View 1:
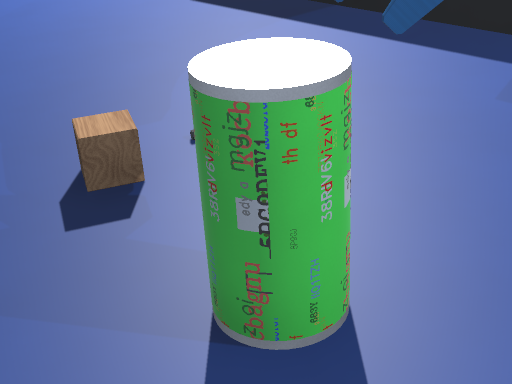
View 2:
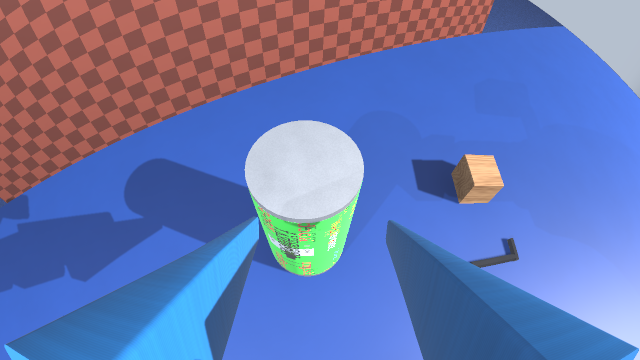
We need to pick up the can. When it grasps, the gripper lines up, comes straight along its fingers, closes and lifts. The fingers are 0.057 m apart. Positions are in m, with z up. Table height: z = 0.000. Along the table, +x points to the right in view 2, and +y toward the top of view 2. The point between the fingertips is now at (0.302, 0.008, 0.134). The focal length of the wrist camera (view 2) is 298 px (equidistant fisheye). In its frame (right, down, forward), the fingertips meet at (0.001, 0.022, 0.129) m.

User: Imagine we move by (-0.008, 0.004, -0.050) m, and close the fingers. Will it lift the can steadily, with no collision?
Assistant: No

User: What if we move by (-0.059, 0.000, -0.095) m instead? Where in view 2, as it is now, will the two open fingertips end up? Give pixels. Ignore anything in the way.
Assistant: (204, 272) and (276, 278)

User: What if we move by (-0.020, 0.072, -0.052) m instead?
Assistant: (252, 161) and (331, 163)
